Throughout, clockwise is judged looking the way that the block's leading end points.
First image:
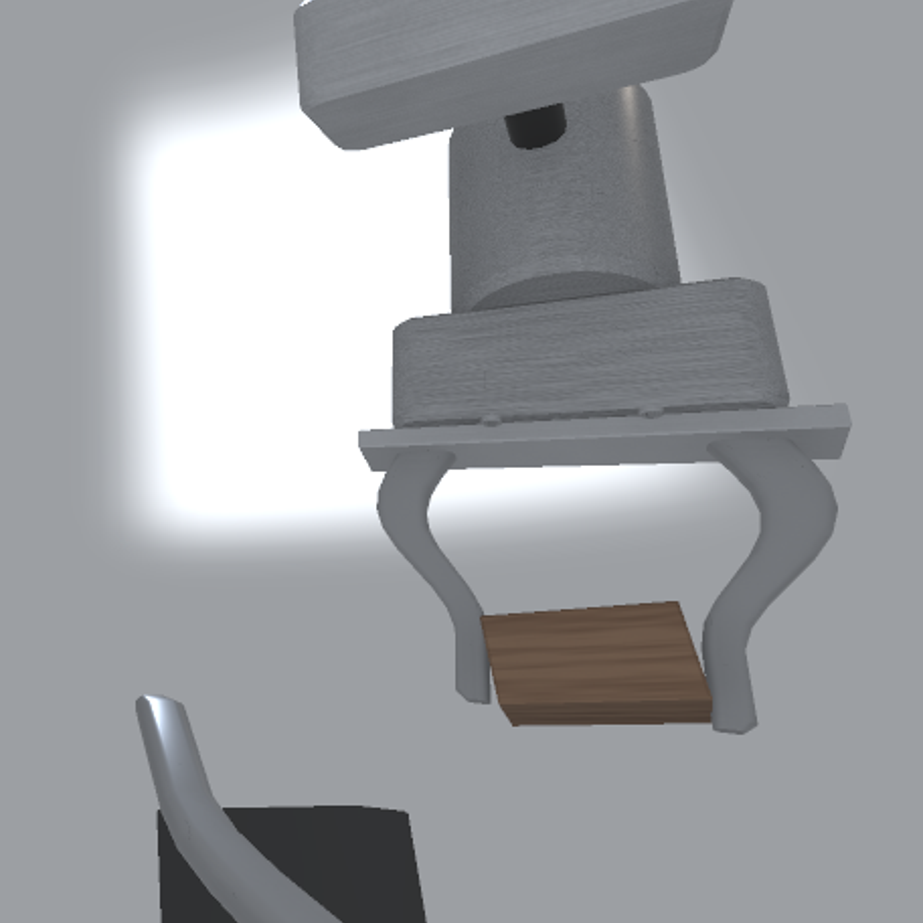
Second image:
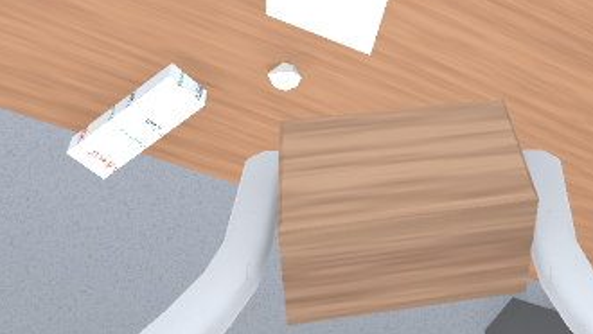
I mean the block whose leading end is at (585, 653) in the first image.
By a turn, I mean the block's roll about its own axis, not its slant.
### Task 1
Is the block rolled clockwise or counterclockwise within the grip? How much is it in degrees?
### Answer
clockwise, 9 deg
